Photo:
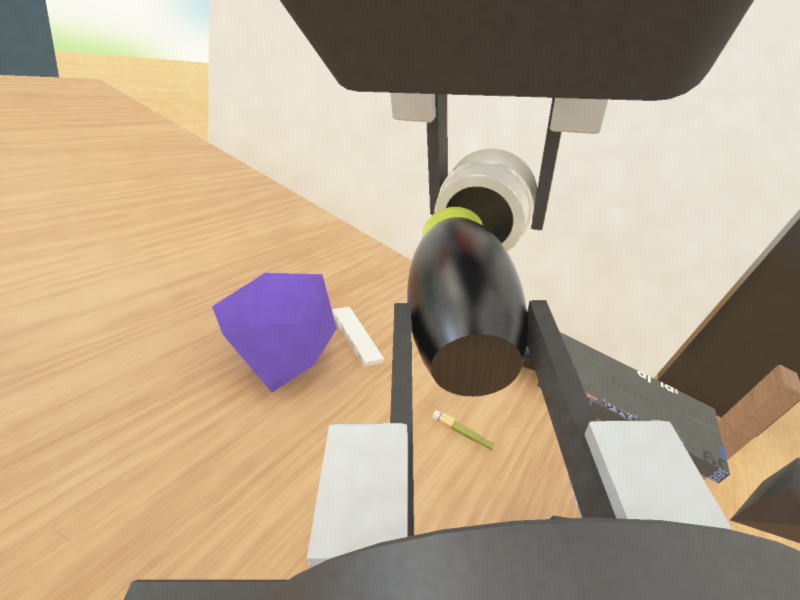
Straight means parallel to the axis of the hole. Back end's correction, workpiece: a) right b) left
b
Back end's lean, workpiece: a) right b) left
a
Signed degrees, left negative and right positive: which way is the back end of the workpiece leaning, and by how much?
+19°
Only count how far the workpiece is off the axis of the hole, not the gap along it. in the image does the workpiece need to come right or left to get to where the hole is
right
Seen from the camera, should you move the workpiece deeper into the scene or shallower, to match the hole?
Shallower
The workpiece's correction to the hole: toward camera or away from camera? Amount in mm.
Toward camera, 6.5 mm.
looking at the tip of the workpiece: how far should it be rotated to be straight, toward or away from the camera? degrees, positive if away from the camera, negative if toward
-7°
